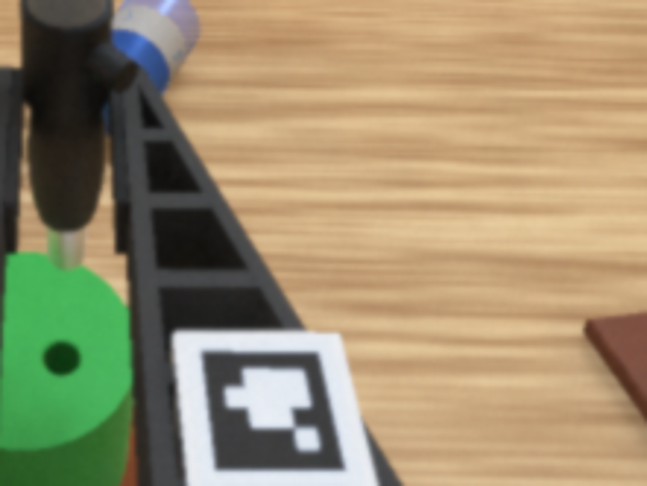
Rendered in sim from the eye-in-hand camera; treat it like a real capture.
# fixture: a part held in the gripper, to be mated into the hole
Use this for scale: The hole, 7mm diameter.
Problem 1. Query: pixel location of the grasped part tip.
(66,258)

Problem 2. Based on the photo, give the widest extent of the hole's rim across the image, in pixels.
38 px

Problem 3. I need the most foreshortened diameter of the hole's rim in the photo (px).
33 px

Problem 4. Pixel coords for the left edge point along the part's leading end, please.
(51,257)

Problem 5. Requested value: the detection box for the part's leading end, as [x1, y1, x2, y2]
[51, 245, 81, 270]

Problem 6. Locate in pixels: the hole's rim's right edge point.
(80,358)

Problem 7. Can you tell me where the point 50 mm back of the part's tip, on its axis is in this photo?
(66,25)

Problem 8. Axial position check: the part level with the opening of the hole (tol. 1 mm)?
No

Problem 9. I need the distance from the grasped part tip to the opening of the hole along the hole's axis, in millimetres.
30.0 mm

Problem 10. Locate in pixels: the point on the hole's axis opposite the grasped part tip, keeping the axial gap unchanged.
(66,244)

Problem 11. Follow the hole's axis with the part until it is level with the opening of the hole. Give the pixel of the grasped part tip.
(61,372)

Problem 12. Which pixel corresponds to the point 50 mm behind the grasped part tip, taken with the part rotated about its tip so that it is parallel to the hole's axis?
(76,15)

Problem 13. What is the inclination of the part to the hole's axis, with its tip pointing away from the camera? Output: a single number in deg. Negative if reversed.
2.7

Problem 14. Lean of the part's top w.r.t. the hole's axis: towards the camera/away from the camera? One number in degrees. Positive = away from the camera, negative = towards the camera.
-2.7

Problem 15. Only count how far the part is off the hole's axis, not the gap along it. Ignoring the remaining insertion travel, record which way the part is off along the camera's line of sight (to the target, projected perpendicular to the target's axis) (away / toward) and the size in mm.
Toward, 2.9 mm

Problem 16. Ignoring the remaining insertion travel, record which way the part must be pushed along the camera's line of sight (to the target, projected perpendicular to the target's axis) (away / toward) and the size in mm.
Away, 2.9 mm
